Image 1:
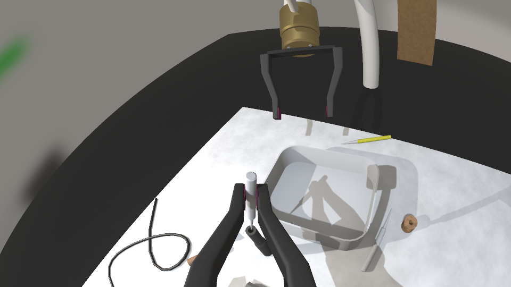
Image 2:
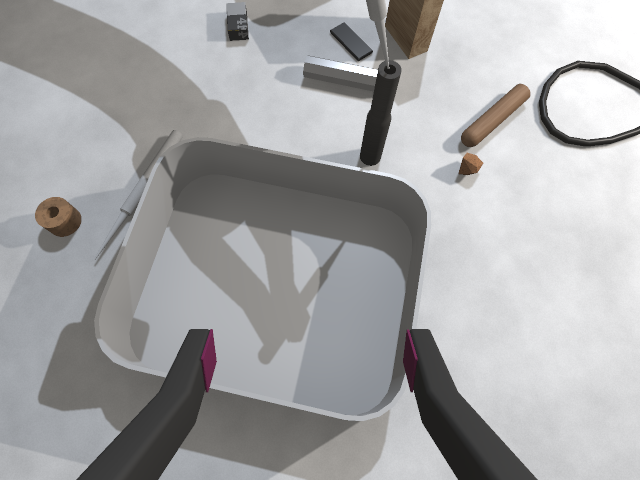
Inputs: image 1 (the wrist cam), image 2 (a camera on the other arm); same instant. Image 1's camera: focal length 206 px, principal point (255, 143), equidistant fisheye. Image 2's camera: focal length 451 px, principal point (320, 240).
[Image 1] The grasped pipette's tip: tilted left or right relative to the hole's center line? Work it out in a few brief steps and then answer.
Tip at (251, 229)
50 mm back along its center line: (251, 212)
If it were straight, that would be at (237, 210)
The difference has a component of 13.3 px right
At about 0.97 px/mm, that's 13.3 / 0.97 = 13.7 mm
Its back end leans asin(13.7 / 50) = 16° that way, so its tip points left
Final answer: Left

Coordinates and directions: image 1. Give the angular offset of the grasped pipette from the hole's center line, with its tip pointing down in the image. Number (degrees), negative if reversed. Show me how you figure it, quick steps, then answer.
Tip at (251, 229)
50 mm back along its center line: (251, 212)
If it were straight, that would be at (237, 210)
The difference has a component of 2.5 px down in the image
At about 0.88 px/mm, that's 2.5 / 0.88 = 2.8 mm
Its back end leans asin(2.8 / 50) = 3° that way, so its tip points up in the image
Final answer: -3

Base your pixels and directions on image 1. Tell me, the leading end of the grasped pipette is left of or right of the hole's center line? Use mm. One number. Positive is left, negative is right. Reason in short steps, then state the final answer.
Tip at (251, 229), hole at (250, 230)
Gap along the axis ≈ 2.0 mm
Pushed straight in, it lands at (252, 229)
Its miss has a component of 1.2 px right
Scale that way ≈ 0.81 px/mm
Offset = 1.2 / 0.81 = 1.5 mm
Final answer: -1.5

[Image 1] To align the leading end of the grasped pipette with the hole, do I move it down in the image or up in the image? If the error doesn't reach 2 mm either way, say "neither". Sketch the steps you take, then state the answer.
Tip at (251, 229), hole at (250, 230)
Gap along the axis ≈ 2.0 mm
Pushed straight in, it lands at (252, 229)
Its miss has a component of 0.4 px up in the image
Scale that way ≈ 0.75 px/mm
Offset = 0.4 / 0.75 = 0.5 mm
Final answer: neither
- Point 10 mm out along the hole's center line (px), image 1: (248, 227)
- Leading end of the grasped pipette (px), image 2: (388, 68)
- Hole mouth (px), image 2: (389, 69)
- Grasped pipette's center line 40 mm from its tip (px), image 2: (378, 13)
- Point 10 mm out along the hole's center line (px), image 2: (392, 56)
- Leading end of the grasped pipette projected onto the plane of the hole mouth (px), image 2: (387, 70)

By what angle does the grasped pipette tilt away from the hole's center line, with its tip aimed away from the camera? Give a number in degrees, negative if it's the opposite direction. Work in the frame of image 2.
5

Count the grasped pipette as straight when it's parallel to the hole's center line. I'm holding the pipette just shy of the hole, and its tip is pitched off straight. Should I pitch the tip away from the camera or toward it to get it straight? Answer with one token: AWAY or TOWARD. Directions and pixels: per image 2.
TOWARD

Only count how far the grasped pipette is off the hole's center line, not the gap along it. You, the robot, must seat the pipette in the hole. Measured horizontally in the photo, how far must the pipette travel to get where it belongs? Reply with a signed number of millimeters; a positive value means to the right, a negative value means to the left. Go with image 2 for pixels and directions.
+1.0 mm

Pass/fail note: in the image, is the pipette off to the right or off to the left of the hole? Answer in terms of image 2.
Off to the left
